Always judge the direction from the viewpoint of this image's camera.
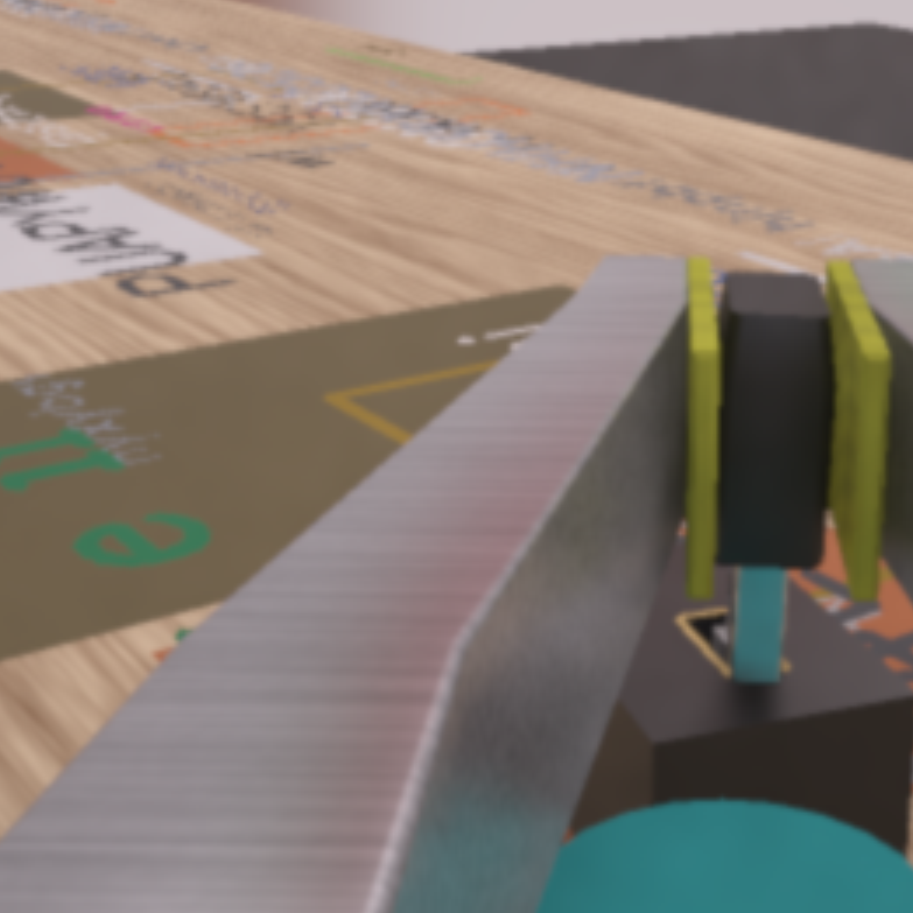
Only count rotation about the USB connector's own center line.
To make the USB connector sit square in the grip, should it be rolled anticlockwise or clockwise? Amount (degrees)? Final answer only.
0.0°
